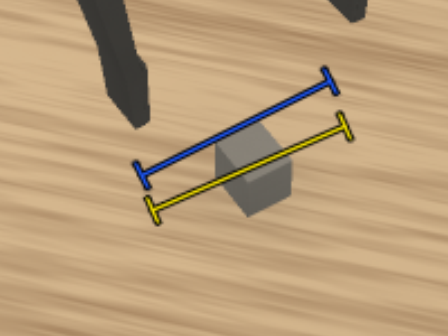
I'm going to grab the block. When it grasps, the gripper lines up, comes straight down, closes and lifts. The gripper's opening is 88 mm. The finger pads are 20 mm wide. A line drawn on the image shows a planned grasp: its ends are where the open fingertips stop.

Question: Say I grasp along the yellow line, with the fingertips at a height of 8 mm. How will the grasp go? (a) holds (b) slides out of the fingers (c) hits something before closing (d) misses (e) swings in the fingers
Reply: a
